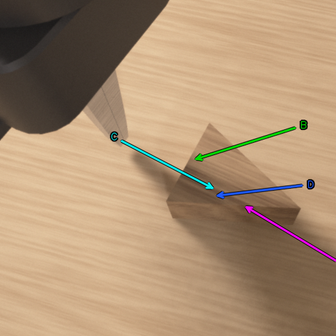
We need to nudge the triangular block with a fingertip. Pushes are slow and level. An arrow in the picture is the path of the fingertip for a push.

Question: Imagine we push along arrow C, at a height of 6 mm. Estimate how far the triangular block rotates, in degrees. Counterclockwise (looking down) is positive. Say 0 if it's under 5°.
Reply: 0
